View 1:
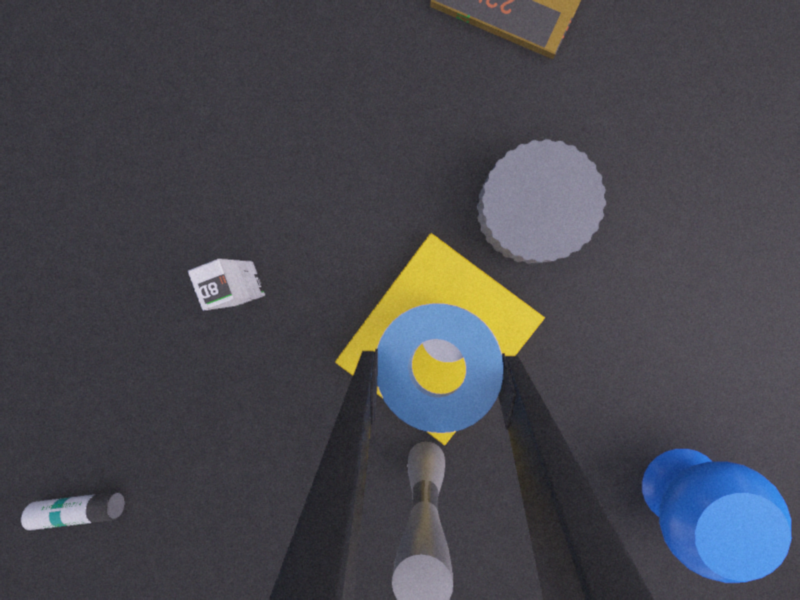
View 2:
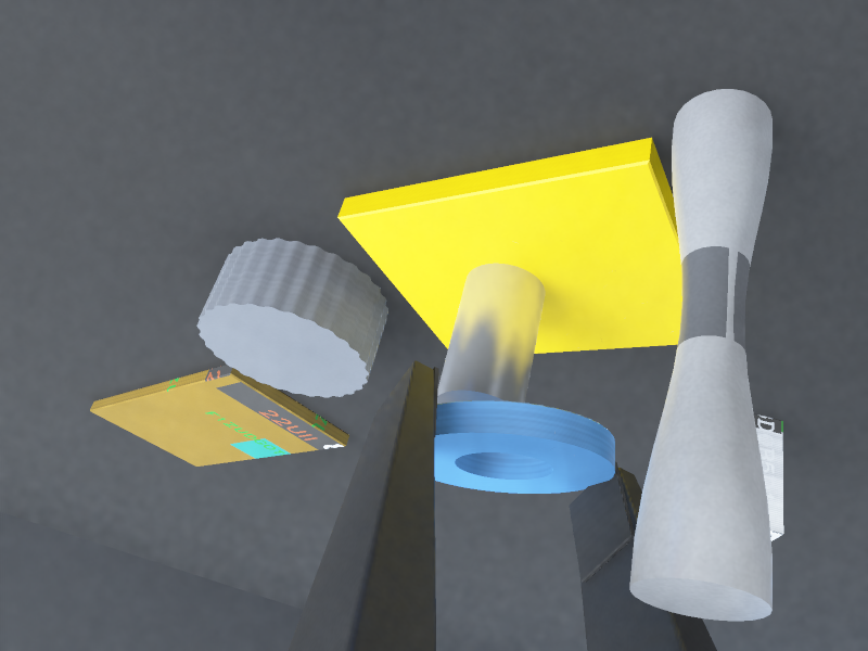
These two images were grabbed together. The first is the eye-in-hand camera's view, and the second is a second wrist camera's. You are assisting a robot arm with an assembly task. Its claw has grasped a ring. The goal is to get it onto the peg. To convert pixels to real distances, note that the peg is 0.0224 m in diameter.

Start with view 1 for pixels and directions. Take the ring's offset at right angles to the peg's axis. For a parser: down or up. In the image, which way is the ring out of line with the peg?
down

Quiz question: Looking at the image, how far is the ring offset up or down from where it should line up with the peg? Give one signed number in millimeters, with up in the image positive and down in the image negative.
-10.9 mm

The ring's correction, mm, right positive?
3.8 mm

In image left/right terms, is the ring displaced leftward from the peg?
Yes

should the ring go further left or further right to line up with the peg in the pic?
further right

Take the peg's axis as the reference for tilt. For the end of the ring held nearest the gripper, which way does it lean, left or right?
left

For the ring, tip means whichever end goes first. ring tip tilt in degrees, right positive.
9

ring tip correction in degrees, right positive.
-9

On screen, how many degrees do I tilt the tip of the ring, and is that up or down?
3°, up

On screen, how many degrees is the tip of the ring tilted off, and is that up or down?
3°, down
